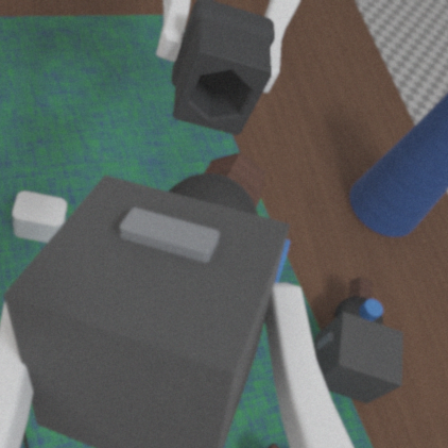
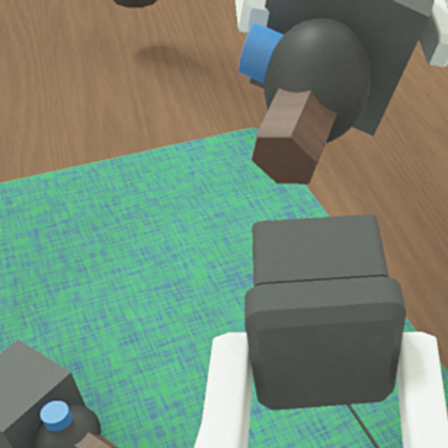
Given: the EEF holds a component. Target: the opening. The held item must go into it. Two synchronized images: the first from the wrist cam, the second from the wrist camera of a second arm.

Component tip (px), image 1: (237, 178)
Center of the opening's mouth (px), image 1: (220, 96)
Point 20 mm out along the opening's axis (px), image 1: (219, 146)
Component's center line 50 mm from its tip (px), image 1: (166, 309)
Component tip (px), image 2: (283, 161)
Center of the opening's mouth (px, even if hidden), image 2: (315, 265)
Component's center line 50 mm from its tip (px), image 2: (342, 25)
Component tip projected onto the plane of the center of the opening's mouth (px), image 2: (290, 263)
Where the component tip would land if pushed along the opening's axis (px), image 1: (236, 98)

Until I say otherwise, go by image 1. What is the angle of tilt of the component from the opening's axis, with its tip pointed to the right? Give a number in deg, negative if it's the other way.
+17

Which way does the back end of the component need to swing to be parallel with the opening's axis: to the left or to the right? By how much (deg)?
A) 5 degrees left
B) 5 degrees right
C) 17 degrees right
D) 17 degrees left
C

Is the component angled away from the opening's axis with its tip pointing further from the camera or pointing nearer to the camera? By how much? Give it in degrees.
Further, 15 degrees

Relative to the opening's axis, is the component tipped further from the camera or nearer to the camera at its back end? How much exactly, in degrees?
Nearer, 15 degrees

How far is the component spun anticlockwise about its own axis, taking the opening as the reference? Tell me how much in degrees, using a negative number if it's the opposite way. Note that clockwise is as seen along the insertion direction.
+16

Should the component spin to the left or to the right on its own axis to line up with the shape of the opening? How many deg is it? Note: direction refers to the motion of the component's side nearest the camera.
Right, 16 degrees

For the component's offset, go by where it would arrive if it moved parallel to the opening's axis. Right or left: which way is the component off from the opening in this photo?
It's off to the right.

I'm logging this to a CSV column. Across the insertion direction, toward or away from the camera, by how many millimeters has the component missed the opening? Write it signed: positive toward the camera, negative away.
-1

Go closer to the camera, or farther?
Closer.

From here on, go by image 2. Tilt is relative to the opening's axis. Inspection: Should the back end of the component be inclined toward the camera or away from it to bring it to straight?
The back end should be inclined 7° away from the camera.

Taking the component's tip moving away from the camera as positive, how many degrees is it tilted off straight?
7°
